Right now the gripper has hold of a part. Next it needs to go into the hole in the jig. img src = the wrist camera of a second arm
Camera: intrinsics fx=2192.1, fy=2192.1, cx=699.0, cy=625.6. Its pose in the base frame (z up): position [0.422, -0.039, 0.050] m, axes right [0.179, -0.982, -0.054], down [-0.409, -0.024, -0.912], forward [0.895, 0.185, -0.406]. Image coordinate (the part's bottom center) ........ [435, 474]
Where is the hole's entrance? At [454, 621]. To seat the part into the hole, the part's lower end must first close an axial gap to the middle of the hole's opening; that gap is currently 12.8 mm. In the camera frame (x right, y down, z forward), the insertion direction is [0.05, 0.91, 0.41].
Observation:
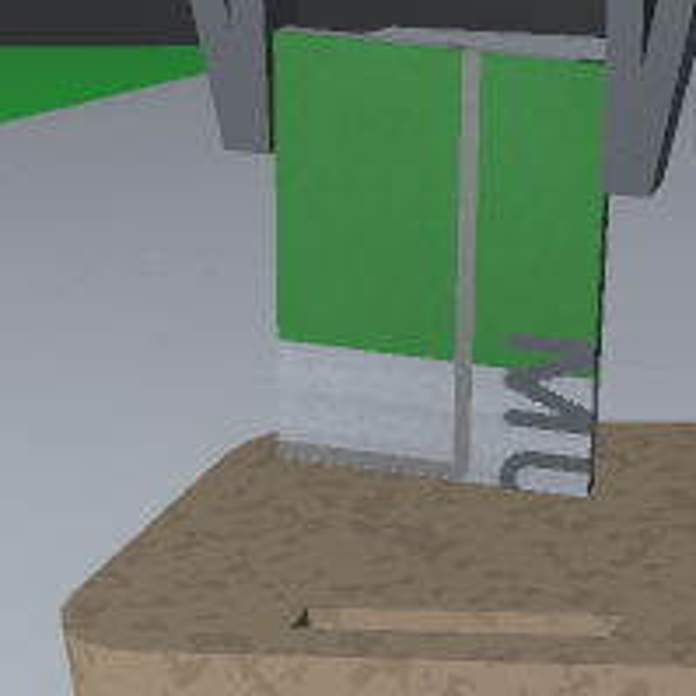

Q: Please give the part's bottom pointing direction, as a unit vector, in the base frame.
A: [0.01, 0.13, -0.99]
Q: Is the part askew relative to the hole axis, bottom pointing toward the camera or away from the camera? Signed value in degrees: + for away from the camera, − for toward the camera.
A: 3
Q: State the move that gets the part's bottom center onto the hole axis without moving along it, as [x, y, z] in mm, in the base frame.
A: [1.3, 0.2, 0.0]
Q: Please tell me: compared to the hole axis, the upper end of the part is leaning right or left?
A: right
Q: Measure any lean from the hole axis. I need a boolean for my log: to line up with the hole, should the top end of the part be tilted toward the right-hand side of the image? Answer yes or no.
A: no
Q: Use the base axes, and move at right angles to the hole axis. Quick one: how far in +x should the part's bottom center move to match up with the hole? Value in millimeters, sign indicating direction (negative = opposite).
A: 1
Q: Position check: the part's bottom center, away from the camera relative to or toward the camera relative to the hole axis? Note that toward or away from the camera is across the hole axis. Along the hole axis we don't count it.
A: toward
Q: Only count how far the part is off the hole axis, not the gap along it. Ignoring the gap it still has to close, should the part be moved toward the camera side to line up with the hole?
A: No
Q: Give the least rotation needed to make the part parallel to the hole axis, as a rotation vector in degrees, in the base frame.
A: [-7, 0, 0]
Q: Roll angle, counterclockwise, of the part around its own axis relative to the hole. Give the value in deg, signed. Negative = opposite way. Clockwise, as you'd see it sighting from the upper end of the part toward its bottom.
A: 0
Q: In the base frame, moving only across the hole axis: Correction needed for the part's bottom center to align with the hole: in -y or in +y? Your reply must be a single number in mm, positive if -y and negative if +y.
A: 0
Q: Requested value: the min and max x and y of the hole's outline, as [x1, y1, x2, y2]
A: [290, 607, 619, 636]
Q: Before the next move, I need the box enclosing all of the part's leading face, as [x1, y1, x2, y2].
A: [278, 449, 593, 499]
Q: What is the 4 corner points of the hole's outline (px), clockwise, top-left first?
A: [307, 607], [619, 615], [609, 636], [290, 627]
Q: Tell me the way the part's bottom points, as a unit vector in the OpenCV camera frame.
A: [-0.07, 0.90, 0.43]
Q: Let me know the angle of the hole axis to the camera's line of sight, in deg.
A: 67 degrees
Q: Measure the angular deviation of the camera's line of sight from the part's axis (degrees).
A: 68 degrees
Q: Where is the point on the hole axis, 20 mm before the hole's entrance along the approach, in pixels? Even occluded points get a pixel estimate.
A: [428, 377]
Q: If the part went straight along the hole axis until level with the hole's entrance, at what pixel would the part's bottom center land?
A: [452, 628]
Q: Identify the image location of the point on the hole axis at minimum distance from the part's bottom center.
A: [437, 467]
